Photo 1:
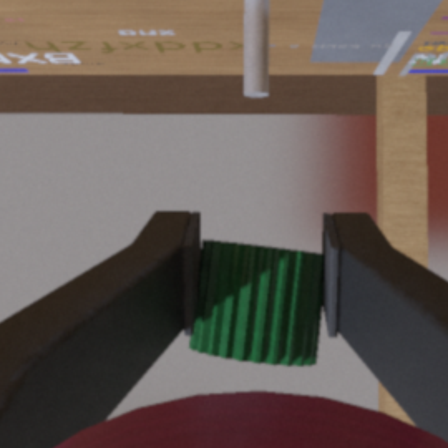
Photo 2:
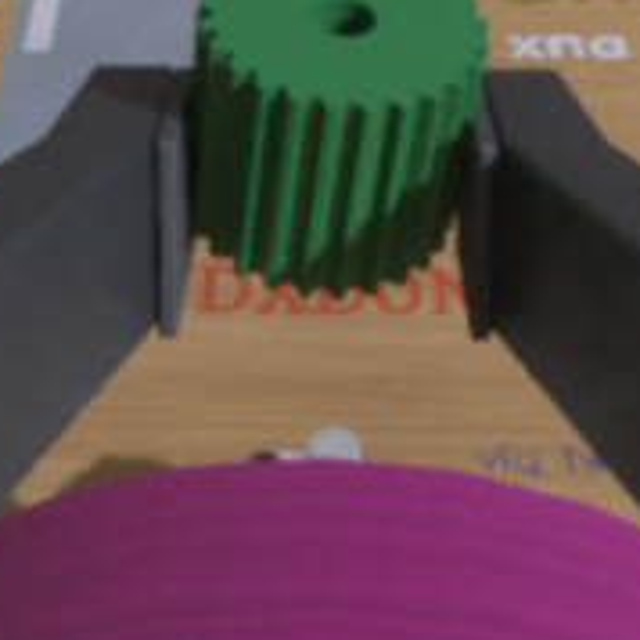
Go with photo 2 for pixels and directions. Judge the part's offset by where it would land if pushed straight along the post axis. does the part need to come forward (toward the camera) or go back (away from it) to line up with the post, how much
forward, 3 mm
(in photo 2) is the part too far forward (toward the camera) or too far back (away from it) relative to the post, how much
too far back, 3 mm
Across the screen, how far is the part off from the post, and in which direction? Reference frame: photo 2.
2 mm to the left
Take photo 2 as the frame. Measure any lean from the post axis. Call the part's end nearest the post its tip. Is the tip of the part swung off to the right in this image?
No.
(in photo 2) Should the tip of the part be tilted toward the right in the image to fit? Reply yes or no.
yes
